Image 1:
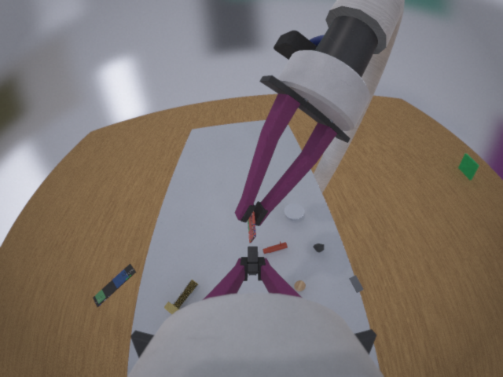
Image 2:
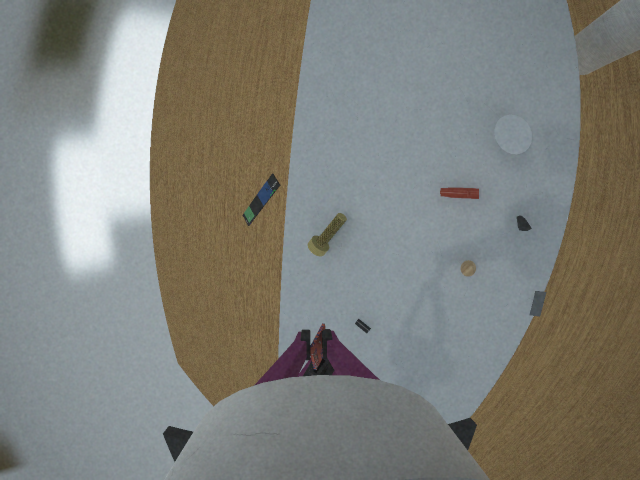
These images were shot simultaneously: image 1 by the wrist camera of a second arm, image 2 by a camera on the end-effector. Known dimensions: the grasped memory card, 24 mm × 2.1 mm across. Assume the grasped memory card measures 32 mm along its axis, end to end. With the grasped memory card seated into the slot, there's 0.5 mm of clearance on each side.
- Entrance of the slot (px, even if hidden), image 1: (252, 249)
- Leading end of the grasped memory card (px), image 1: (252, 240)
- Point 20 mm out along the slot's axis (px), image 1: (252, 229)
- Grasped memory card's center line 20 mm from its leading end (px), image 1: (250, 220)
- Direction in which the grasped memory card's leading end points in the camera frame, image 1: [0.08, 0.87, -0.49]
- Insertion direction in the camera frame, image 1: [0.00, 0.88, -0.47]
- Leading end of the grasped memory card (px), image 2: (321, 357)
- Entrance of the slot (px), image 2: (323, 360)
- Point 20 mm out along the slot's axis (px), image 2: (322, 349)
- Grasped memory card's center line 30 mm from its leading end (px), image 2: (317, 337)
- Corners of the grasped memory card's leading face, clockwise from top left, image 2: (325, 345), (328, 346), (316, 370), (314, 369)
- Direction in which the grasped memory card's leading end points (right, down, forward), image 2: [0.09, 0.83, 0.55]
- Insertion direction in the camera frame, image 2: [0.03, 0.80, 0.60]
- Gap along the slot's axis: 9.0 mm
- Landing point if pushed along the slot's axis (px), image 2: (321, 362)
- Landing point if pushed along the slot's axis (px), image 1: (252, 249)
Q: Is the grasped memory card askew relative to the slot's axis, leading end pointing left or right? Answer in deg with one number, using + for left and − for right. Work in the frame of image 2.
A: -3
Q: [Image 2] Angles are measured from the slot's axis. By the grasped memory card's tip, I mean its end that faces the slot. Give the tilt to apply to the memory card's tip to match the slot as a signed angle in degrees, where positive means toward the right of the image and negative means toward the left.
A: -3°
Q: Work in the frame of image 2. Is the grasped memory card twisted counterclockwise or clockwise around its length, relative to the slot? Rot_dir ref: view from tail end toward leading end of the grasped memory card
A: Counterclockwise
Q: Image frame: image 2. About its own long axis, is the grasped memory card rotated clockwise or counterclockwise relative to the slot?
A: Counterclockwise
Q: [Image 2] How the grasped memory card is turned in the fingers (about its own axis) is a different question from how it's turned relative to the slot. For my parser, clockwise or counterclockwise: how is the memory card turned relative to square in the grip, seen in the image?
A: clockwise
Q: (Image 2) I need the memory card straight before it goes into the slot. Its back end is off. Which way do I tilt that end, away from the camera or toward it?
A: Toward the camera.
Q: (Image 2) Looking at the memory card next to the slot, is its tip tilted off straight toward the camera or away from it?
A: Its tip is tilted off toward the camera.
